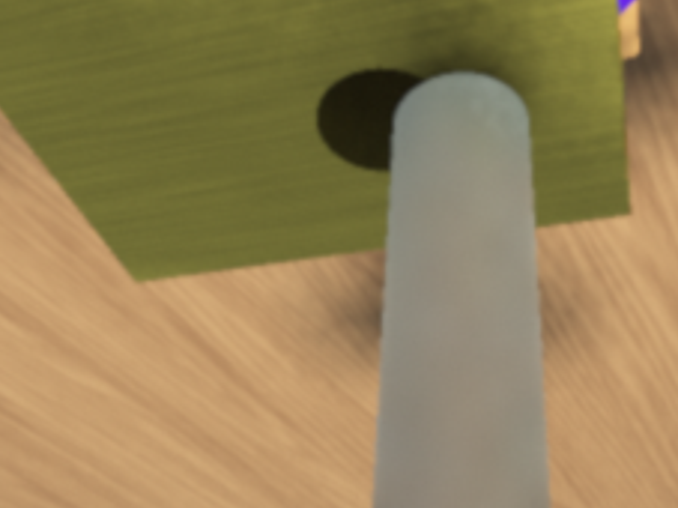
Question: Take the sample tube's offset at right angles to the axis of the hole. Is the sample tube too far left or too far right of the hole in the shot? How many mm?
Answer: Right, 11.2 mm

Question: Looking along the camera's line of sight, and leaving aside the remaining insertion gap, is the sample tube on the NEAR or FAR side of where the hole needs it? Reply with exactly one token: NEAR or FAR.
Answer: NEAR
